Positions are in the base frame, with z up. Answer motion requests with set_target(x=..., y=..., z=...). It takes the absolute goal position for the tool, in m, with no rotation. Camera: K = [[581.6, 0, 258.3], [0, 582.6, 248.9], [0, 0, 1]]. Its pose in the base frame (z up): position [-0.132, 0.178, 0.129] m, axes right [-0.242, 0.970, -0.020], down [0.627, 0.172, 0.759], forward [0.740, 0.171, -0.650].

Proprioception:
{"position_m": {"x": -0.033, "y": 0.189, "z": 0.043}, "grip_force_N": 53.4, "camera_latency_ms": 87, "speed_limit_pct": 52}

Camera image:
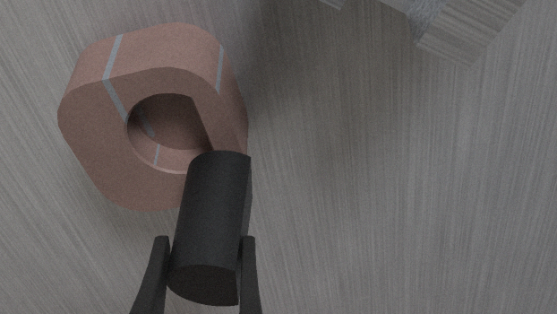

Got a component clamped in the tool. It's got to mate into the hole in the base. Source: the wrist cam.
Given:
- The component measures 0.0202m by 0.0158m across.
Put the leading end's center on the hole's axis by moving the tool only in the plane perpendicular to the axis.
set_target(x=-0.039, y=0.175, z=0.043)

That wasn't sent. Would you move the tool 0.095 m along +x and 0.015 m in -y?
set_target(x=0.062, y=0.174, z=0.043)
